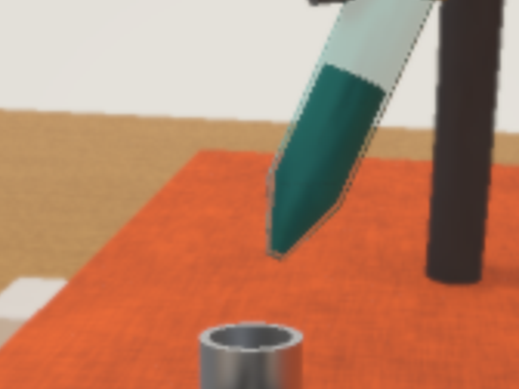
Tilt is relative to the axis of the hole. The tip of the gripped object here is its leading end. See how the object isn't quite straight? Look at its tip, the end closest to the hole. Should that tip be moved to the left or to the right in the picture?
Right

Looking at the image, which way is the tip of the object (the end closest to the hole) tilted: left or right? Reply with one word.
left

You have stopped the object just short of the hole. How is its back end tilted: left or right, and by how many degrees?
Right, 24°

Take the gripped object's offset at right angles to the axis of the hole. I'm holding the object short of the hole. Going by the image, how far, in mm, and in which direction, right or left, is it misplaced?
2.8 mm, right

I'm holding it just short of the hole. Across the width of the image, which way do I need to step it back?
To the left.

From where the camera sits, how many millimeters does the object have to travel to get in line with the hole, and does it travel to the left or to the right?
2.8 mm, to the left
